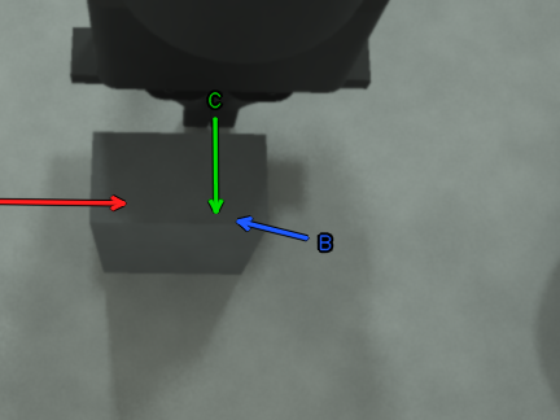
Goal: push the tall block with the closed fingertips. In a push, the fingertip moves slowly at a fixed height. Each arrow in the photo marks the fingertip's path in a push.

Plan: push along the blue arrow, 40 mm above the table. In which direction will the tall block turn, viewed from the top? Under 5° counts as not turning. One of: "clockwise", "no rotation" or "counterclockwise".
no rotation
